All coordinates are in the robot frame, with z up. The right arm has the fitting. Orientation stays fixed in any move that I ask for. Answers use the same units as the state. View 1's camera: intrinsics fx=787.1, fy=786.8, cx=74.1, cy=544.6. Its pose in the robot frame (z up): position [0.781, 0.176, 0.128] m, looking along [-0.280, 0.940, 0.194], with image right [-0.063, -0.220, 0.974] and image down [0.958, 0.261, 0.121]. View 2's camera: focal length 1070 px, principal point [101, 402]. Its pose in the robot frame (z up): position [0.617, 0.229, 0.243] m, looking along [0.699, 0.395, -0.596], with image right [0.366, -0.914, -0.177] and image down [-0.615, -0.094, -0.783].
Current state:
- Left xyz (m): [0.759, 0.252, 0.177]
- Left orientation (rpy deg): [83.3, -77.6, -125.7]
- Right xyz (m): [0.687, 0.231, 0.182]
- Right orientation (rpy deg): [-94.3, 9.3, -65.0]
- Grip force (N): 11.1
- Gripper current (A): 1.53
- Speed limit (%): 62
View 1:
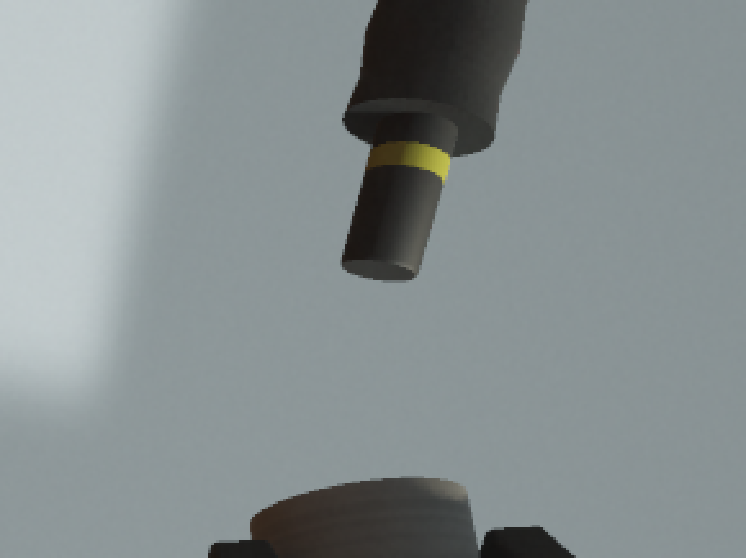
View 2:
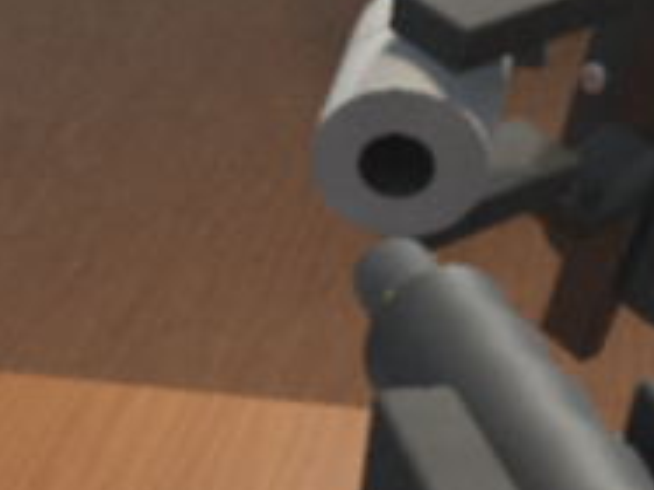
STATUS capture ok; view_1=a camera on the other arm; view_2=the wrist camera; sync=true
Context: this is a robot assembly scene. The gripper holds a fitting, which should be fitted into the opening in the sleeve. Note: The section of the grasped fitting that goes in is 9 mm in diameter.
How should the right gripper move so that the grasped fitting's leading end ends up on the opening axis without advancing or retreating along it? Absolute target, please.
[0.688, 0.235, 0.177]

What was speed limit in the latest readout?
62%

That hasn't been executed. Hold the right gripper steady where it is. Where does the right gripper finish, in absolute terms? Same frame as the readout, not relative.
[0.687, 0.231, 0.182]
